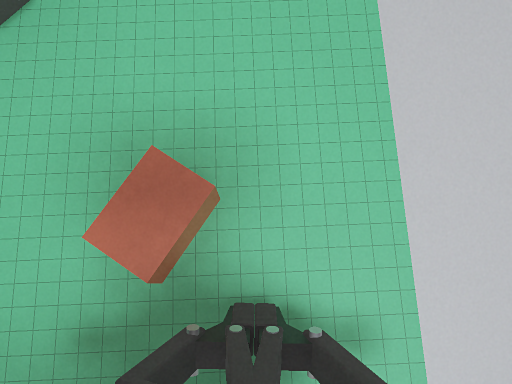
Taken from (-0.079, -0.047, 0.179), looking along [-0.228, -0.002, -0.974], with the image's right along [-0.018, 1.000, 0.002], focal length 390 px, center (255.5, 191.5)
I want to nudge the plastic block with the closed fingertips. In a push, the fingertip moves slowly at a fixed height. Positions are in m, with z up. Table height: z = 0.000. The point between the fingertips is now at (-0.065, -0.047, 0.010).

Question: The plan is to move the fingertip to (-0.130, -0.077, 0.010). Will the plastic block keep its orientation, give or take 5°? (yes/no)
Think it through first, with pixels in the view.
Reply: The push goes from (254, 317) to (191, 165).
In the view, it goes mostly up.
The center of mass is at (157, 216).
The push's line passes right of the center of mass.
Pushing up, right of the center of mass, turns it counterclockwise.
Answer: no

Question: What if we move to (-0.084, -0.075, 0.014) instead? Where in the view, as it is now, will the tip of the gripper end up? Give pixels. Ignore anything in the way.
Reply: (188, 269)

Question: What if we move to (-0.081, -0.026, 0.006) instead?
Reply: (303, 279)

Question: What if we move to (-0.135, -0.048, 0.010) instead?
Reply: (254, 155)
